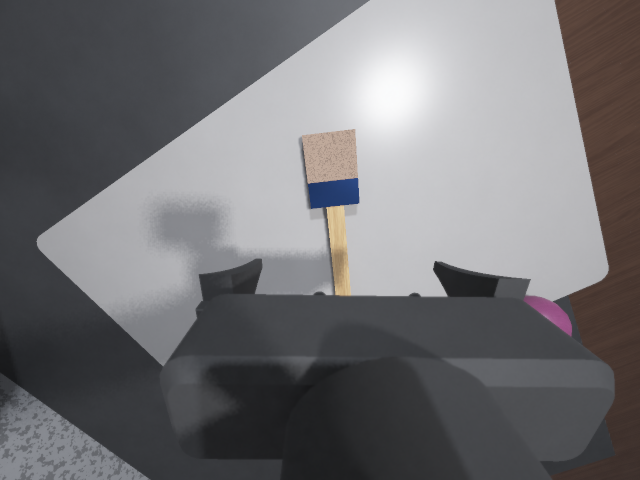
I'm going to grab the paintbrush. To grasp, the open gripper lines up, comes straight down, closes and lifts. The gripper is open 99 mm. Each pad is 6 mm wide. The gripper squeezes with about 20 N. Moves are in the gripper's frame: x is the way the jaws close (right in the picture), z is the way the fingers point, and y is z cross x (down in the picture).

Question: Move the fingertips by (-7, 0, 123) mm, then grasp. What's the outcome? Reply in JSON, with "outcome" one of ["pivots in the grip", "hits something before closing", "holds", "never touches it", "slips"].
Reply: {"outcome": "never touches it"}

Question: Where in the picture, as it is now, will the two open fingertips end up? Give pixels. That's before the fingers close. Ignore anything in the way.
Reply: (280, 210) and (376, 212)

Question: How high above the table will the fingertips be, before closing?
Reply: 15 mm
